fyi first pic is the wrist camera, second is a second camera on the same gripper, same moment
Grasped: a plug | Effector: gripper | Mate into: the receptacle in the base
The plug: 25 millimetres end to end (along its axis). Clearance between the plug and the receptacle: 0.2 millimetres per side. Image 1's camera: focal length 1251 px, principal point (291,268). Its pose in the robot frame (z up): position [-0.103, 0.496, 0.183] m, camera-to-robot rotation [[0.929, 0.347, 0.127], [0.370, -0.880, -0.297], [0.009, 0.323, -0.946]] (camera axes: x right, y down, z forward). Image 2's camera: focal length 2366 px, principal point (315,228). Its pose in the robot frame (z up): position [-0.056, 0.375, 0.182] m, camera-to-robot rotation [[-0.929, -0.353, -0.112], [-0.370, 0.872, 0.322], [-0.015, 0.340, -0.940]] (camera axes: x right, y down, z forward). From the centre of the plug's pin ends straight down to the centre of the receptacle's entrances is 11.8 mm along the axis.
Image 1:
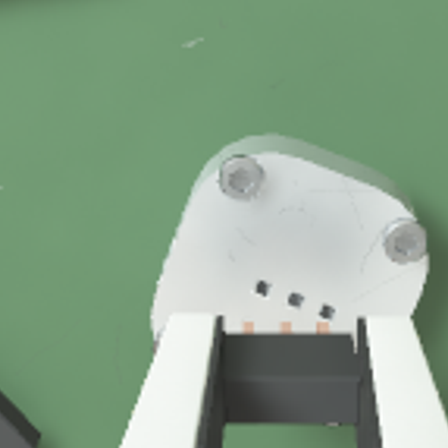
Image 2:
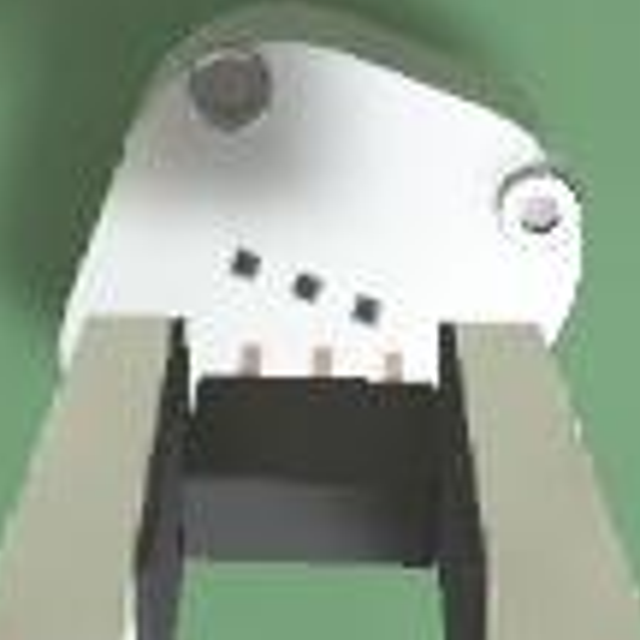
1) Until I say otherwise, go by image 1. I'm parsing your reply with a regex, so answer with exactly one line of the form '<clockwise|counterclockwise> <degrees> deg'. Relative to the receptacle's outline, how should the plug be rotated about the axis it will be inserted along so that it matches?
clockwise 21 deg
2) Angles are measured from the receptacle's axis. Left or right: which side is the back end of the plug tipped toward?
Right
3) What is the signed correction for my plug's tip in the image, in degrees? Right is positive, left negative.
2°
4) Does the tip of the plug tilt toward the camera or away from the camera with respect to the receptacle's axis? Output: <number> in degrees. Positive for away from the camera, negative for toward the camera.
1
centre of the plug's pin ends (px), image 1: (285,327)
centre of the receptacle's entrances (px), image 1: (295,301)
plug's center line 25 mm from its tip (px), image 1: (292,401)
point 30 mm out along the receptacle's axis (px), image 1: (298,386)
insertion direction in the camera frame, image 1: [-0.01, -0.32, 0.95]
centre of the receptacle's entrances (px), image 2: (306,288)
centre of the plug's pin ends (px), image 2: (323,356)
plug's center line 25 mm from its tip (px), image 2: (306,521)
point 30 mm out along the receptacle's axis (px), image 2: (297,457)
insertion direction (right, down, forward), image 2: [0.02, -0.34, 0.94]
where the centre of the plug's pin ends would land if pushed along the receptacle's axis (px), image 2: (325,296)
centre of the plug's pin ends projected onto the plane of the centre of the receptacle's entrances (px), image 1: (285,297)
